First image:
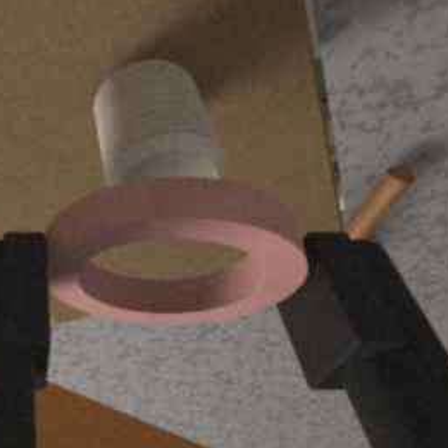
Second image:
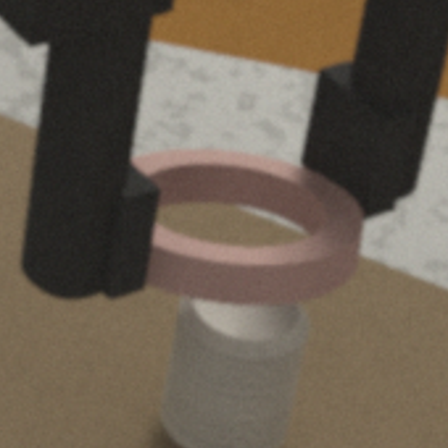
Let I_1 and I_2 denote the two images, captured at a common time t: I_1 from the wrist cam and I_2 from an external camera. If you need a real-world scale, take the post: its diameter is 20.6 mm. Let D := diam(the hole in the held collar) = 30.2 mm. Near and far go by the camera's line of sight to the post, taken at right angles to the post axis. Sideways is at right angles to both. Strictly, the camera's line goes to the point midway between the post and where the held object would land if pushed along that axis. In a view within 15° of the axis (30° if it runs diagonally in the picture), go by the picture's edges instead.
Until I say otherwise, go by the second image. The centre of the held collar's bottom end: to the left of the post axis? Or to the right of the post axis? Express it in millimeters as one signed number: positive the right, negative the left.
-5.1

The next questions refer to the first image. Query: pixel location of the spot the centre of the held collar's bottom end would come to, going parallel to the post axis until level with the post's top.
(157, 215)

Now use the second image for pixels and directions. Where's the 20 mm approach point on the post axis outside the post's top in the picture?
(266, 203)

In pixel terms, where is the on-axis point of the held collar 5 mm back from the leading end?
(228, 215)

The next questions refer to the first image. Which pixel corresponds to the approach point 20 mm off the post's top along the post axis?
(196, 284)

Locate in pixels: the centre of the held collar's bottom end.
(164, 244)

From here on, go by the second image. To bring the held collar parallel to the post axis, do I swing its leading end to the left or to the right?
left

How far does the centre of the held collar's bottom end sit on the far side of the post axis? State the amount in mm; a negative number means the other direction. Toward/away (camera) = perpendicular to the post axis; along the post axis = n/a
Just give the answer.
+5.9

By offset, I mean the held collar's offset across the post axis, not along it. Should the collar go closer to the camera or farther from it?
Closer

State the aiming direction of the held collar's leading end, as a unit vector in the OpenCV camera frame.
[-0.08, 0.93, 0.36]

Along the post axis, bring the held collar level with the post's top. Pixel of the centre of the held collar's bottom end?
(218, 276)

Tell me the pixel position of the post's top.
(246, 305)

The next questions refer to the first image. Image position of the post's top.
(168, 186)

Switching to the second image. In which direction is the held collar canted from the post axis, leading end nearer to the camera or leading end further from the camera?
nearer

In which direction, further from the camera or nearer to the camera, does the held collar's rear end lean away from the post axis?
further

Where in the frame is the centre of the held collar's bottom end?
(224, 244)

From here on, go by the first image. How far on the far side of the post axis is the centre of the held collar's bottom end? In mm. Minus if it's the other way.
+7.2

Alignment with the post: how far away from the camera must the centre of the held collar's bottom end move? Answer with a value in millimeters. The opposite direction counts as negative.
-7.2
